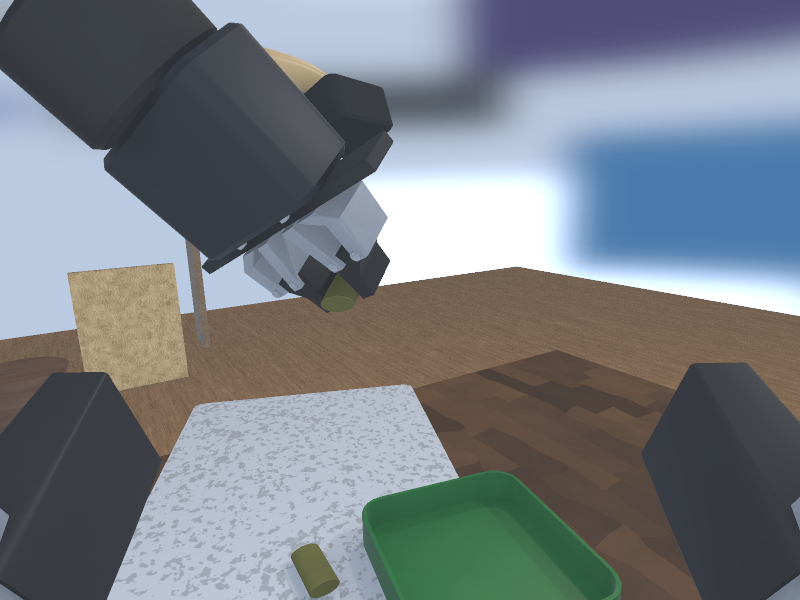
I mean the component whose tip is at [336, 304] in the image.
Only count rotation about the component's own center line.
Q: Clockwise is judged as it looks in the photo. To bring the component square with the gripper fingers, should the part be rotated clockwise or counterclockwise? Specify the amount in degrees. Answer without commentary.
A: Counterclockwise, 8.9°
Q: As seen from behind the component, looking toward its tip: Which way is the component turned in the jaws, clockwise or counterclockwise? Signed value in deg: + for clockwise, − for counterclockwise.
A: -8.9
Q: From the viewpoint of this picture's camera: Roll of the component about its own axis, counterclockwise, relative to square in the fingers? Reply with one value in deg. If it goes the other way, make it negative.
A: -8.9
